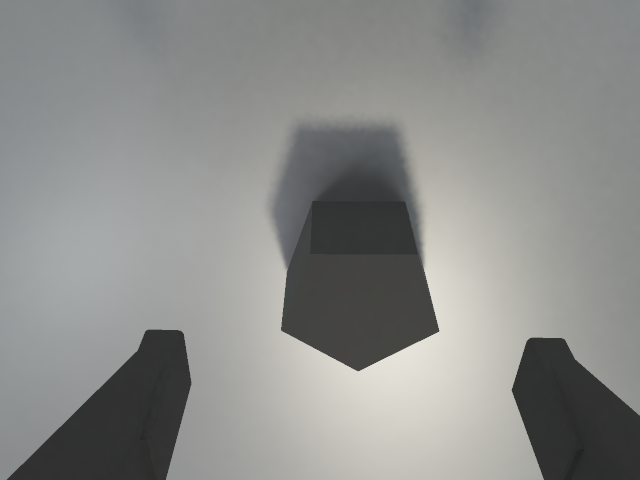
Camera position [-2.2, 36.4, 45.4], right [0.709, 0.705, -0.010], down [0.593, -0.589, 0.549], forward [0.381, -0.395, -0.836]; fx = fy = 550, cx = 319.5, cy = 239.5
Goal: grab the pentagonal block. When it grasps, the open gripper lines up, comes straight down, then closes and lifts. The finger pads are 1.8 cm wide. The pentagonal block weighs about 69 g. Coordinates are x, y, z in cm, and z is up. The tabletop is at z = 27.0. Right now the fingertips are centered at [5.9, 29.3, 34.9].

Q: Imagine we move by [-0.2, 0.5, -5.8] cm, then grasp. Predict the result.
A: It's held firmly, and lifts cleanly.

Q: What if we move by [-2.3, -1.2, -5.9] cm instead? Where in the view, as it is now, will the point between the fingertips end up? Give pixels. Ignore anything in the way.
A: [276, 221]

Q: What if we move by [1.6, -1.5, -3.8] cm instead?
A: [348, 325]

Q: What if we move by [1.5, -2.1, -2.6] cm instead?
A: [333, 358]

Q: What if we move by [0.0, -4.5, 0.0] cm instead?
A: [242, 438]
